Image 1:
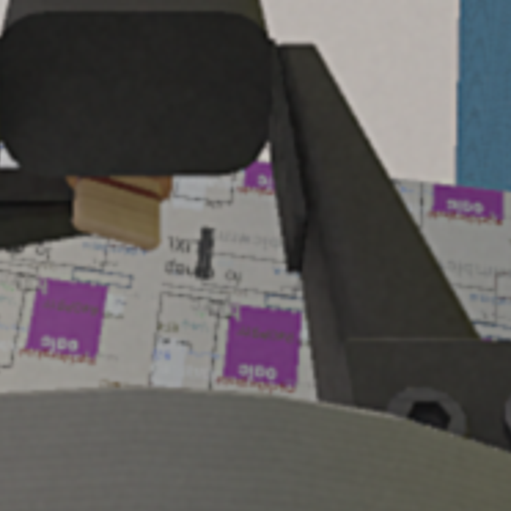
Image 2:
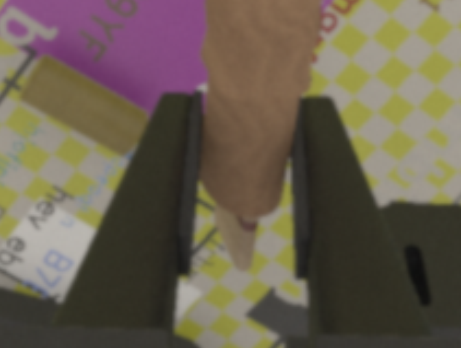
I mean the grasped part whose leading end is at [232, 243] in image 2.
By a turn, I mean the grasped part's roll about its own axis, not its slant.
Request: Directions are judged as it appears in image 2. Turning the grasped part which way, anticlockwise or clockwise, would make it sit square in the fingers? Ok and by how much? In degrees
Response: clockwise, 21°

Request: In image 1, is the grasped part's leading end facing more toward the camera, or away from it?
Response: toward
